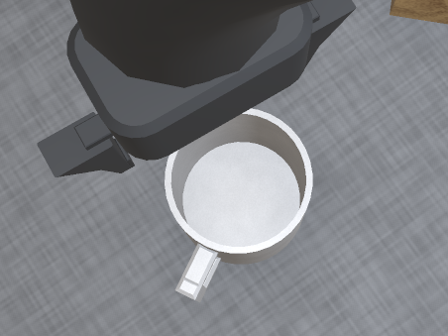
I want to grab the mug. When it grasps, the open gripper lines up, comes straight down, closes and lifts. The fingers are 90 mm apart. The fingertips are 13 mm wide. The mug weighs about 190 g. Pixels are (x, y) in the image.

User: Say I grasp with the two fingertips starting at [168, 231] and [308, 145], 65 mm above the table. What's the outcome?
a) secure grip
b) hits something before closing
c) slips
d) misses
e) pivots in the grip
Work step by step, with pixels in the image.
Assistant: Way in: clear.
The fingers overlap it by 11 mm from their tips.
Width at the pads: 78 mm
Once gripped, the pads press on it head-on.
Weight: about 190 g
Center of mass: [236, 201], 4 mm horizontally from the middle of where it's gripped
The pads can hold that.
Answer: a
